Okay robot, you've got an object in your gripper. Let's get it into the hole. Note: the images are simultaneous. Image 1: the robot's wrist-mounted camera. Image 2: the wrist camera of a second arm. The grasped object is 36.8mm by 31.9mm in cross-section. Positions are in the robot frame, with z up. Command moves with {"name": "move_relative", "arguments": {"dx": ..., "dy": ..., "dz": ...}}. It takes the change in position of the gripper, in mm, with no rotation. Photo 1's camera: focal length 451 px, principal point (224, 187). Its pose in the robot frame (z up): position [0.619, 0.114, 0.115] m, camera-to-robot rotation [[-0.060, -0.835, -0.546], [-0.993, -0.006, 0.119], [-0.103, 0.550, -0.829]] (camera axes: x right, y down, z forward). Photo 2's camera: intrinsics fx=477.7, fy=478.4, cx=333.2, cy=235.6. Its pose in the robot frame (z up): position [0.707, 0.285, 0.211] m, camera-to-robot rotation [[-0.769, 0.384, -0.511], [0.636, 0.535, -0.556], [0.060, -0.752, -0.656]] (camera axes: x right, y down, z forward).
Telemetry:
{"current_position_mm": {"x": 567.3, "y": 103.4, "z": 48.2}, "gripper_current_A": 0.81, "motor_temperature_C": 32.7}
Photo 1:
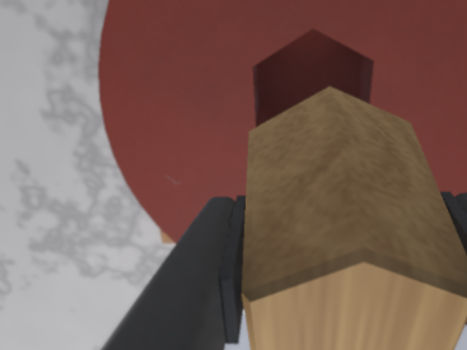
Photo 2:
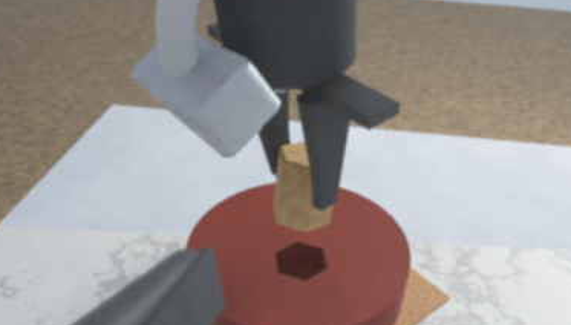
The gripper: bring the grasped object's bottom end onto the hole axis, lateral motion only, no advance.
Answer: {"name": "move_relative", "arguments": {"dx": -0.3, "dy": 1.0, "dz": 0.0}}

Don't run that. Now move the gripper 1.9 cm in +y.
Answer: {"name": "move_relative", "arguments": {"dx": 0.0, "dy": 19.0, "dz": 0.0}}

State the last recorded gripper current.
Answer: 0.81 A
